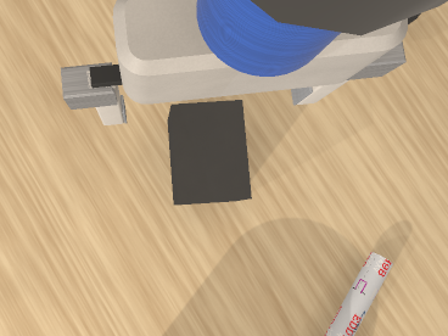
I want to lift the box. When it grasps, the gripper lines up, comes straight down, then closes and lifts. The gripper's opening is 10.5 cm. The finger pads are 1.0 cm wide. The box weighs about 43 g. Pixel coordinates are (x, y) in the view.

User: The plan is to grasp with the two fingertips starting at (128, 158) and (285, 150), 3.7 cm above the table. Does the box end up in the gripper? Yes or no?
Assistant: Yes
